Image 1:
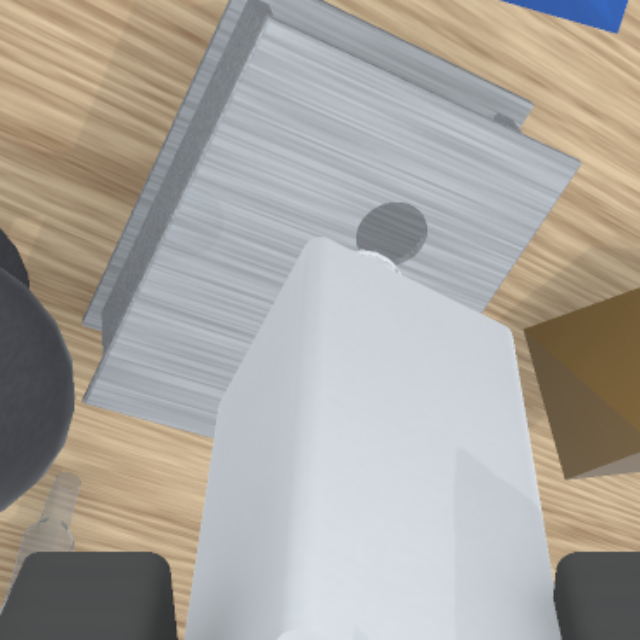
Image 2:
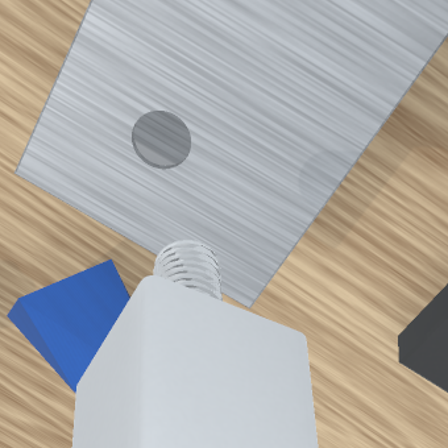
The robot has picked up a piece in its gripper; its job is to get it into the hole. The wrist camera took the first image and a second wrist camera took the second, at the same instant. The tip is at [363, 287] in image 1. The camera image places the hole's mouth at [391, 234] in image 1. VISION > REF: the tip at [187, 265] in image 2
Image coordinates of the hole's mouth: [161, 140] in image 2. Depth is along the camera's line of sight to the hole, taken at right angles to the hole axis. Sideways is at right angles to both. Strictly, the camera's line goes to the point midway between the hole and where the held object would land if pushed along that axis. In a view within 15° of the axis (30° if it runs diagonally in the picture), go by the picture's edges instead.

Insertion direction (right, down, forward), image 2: [0.20, -0.52, 0.83]
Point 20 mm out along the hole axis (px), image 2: [131, 187]
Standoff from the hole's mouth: 26 mm
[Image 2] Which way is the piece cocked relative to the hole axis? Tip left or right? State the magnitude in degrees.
14° left
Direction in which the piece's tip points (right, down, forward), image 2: [-0.01, -0.65, 0.76]
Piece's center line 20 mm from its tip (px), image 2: [188, 359]
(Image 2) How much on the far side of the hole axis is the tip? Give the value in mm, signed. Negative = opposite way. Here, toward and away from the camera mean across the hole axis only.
+4
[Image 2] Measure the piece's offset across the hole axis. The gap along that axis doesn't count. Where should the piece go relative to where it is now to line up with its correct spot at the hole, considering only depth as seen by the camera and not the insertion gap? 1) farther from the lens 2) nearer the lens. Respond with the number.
2
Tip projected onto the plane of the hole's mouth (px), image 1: [323, 185]
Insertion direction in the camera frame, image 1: [-0.21, -0.59, 0.78]
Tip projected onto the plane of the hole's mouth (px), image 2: [217, 192]
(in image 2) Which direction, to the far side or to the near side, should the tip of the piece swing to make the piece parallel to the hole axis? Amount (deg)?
2° to the far side
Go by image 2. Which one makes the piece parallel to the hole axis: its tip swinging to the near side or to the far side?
Far side
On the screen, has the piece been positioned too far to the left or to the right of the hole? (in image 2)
It has been positioned too far to the right.
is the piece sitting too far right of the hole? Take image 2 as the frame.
yes
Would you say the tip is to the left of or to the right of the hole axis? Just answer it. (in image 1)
Left
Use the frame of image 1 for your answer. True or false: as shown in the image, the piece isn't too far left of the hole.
False
